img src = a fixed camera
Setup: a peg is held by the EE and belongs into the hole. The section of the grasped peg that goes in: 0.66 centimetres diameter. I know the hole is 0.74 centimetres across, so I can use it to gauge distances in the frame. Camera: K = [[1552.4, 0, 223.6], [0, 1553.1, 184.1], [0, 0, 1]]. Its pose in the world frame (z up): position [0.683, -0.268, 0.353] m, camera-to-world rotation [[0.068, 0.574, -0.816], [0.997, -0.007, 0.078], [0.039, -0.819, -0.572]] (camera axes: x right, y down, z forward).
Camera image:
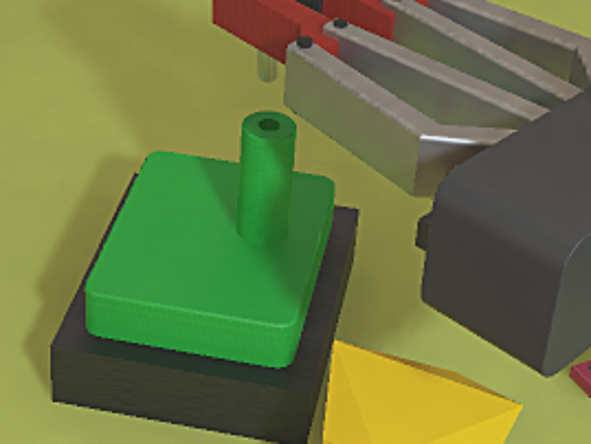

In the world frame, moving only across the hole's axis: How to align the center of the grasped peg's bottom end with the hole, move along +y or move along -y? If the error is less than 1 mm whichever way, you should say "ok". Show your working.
Move right ≈ 1.5 mm, along [0.13, 0.99, 0.00]
Move to the far side ≈ -12.6 mm, along [-0.99, 0.13, 0.00]
y: 1.5 × 0.99 + -12.6 × 0.13 = -0.2 mm
So: ok
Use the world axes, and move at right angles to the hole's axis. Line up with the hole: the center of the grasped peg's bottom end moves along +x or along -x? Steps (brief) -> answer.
Move right ≈ 1.5 mm, along [0.13, 0.99, 0.00]
Move to the far side ≈ -12.6 mm, along [-0.99, 0.13, 0.00]
x: 1.5 × 0.13 + -12.6 × -0.99 = 12.7 mm
So: +x
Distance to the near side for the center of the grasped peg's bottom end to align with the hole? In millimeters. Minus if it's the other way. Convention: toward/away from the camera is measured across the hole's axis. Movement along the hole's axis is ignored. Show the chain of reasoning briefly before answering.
Tip at (267, 78), hole at (269, 124)
Gap along the axis ≈ 9.7 mm
Pushed straight in, it lands at (266, 104)
Its miss has a component of 20.7 px to the far side
Scale that way ≈ 1.64 px/mm
Offset = 20.7 / 1.64 = 12.6 mm
So: 12.6
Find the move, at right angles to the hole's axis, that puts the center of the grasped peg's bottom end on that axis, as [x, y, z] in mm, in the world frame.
[12.7, -0.1, 0.0]
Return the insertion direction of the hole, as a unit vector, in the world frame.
[0.00, 0.00, -1.00]
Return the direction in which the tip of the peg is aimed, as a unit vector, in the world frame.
[-0.05, 0.08, -1.00]
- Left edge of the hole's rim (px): (257, 124)
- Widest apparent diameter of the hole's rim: 23 px
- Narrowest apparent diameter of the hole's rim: 12 px
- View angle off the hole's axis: 57 deg
